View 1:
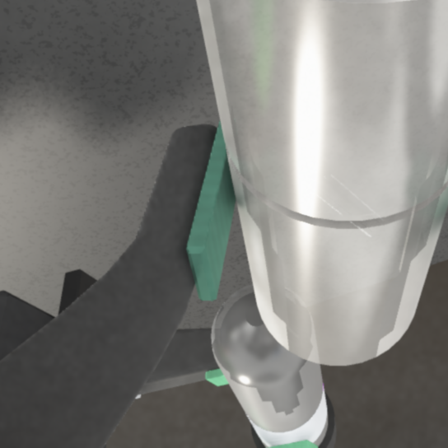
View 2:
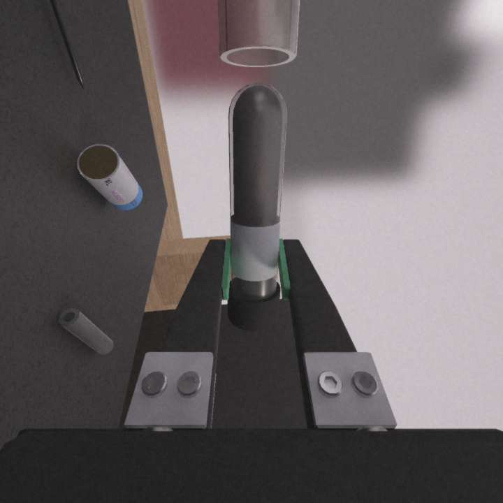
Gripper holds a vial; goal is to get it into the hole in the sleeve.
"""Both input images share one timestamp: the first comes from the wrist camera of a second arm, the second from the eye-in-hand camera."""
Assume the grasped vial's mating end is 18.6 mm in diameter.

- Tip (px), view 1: (256, 315)
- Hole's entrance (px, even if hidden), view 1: (337, 285)
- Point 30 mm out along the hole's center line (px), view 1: (333, 351)
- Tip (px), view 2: (258, 83)
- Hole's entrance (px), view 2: (257, 58)
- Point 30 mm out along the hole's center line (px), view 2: (256, 153)
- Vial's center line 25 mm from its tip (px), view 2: (256, 168)
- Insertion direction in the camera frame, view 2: [0.00, -0.92, -0.39]
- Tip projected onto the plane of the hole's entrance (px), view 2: (258, 45)
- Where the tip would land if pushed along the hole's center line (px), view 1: (251, 292)
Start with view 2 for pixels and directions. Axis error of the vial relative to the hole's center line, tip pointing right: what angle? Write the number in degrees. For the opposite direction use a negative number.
+1
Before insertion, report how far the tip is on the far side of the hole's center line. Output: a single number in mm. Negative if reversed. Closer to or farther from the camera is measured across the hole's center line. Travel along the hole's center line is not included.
-13
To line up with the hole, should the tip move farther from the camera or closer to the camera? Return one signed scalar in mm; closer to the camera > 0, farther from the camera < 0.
-13
